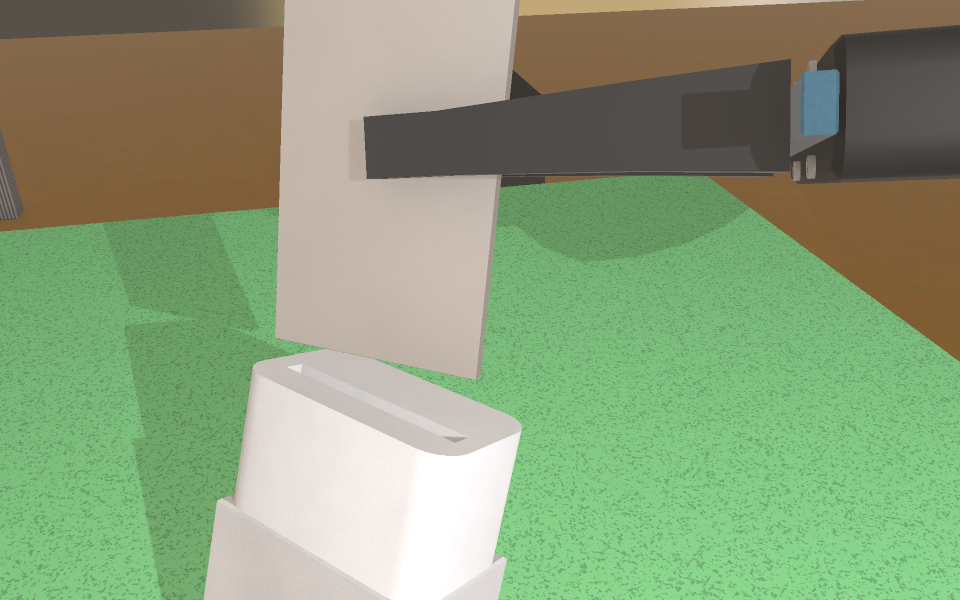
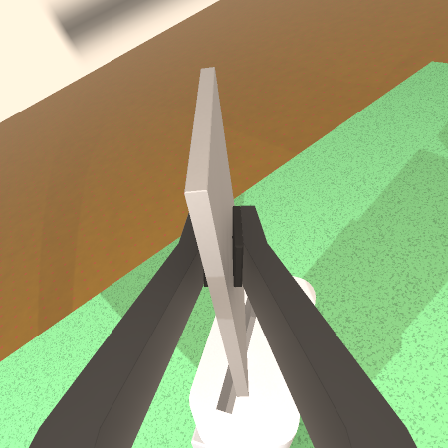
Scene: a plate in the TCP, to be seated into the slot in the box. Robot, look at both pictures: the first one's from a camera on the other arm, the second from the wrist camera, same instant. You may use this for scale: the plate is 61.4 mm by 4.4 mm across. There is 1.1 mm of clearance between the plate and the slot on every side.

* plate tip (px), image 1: (375, 356)
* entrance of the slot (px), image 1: (372, 400)
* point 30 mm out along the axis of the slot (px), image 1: (390, 300)
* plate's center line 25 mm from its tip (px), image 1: (380, 271)
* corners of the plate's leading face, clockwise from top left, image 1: (275, 338), (283, 334), (480, 375), (475, 380)
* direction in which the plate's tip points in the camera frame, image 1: [-0.10, 0.95, 0.29]
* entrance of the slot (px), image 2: (243, 338)
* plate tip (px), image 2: (240, 322)
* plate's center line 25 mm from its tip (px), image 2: (234, 288)
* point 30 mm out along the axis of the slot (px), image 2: (243, 305)
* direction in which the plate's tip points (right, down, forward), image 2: [0.13, 0.74, 0.67]
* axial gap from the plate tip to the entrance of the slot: 1.34 cm
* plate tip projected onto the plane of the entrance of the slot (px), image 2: (240, 335)
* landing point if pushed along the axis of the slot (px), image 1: (367, 400)

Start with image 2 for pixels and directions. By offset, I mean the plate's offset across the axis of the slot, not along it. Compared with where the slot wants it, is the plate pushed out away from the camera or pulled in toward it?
Pushed out

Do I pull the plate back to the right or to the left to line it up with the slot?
right

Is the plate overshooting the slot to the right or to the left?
left

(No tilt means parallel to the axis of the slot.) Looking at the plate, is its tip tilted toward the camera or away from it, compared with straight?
toward

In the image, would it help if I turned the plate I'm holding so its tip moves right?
No

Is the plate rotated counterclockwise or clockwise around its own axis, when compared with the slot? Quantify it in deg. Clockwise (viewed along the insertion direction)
16° counterclockwise

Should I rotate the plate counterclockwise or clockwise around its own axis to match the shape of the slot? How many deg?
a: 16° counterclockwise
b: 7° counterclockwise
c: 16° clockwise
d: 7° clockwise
c

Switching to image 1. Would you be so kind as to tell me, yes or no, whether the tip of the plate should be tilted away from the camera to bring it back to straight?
No

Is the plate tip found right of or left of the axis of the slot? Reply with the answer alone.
left
